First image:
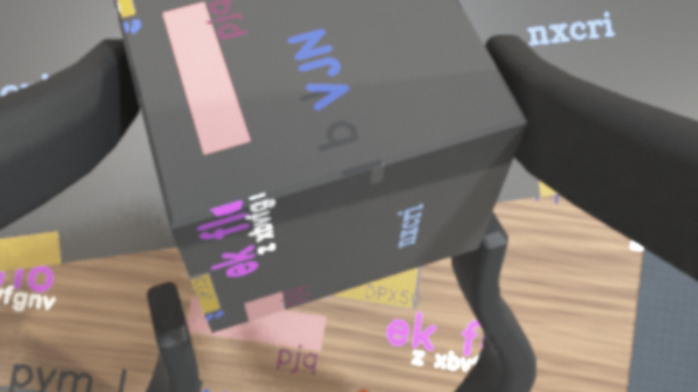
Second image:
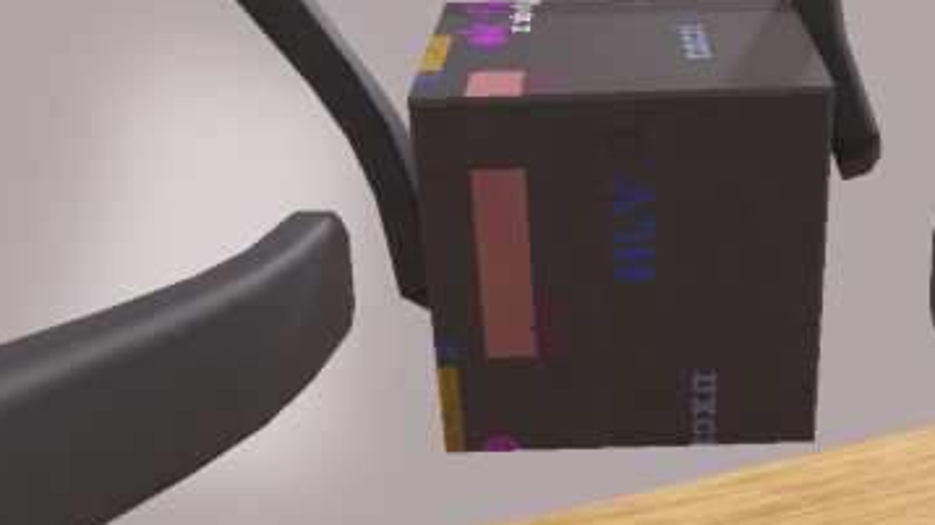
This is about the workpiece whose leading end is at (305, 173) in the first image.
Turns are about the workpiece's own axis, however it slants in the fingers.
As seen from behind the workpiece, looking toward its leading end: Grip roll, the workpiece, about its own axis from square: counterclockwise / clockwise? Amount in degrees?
Counterclockwise, 18.4°
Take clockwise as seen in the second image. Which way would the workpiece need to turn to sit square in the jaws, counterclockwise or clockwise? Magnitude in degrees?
Counterclockwise, 18.4°
